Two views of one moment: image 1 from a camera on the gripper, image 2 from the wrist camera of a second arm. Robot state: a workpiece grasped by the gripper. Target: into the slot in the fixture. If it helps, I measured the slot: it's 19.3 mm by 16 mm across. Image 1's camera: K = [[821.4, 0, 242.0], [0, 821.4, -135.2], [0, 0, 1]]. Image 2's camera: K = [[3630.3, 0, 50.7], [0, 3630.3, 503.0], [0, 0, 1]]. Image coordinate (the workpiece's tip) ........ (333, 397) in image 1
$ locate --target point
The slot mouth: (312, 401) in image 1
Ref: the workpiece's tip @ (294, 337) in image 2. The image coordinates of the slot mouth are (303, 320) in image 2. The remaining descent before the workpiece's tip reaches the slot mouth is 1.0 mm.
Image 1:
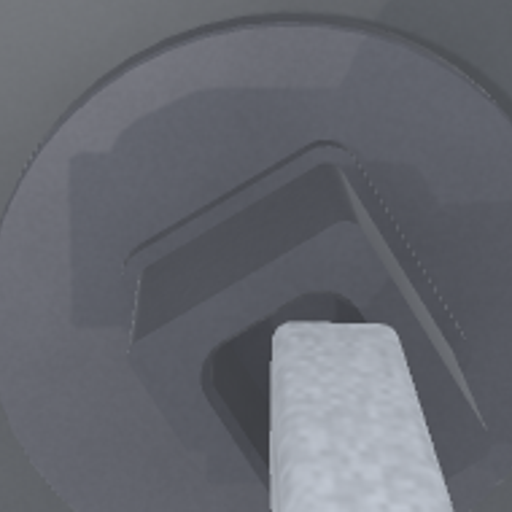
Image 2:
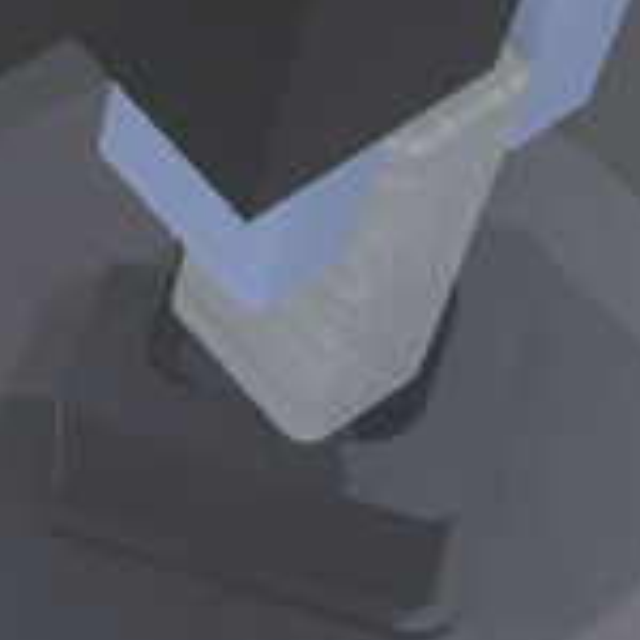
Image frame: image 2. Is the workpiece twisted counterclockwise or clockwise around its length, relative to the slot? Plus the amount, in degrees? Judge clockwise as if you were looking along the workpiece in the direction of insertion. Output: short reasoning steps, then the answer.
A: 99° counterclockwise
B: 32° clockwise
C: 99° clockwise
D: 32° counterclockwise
Across its tip, its midline runs from (231, 268) to (358, 406)
Matched to the slot, that would run from (201, 303) to (387, 370)
So it's rolled about 32° clockwise
Answer: B
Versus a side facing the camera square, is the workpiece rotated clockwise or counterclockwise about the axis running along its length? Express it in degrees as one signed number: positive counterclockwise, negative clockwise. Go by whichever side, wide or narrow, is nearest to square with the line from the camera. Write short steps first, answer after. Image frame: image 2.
Across its tip, its midline runs from (231, 268) to (358, 406)
Square to the camera, that would run from (200, 306) to (388, 367)
So it's rolled about 34° clockwise
Answer: -34
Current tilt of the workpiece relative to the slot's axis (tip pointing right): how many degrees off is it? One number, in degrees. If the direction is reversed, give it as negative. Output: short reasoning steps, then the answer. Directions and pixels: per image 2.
Tip at (294, 337)
10 mm back along its center line: (318, 263)
If it were straight, that would be at (305, 258)
The difference has a component of 13.7 px right
At about 14.08 px/mm, that's 13.7 / 14.08 = 1.0 mm
Its tail end leans asin(1.0 / 10) = 6° that way, so its tip points left
Answer: -6
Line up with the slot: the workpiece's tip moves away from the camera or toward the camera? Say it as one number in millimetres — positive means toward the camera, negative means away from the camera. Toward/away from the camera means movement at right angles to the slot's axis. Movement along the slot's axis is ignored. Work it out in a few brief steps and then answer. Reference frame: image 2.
Image 2: tip at (294, 337), slot at (303, 320)
Image 1: tip at (333, 397), slot at (312, 401)
Let g be the gap along the axis, d the offset away from image 2's camera, and s the offset to the right in image 2
s ≈ -0.5 mm
In image 2 it looks -1.3 mm out along the axis: 0.57 g + 0.82 d = -1.3
In image 1 it looks 2.2 mm across the axis (right is positive): -0.85 d - 0.52 s = 2.2
Solving: g = 1.0 mm, d = -2.3 mm
Answer: -2.3
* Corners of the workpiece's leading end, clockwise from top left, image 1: (279, 324), (390, 327), (387, 470), (276, 467)
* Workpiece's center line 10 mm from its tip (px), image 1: (345, 471)
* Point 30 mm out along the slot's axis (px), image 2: (338, 68)
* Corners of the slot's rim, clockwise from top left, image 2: (212, 202), (457, 273), (398, 443), (146, 368)
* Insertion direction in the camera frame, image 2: [-0.02, 0.52, 0.85]
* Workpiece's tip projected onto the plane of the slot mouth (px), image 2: (293, 344)
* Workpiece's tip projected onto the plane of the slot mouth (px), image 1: (332, 390)
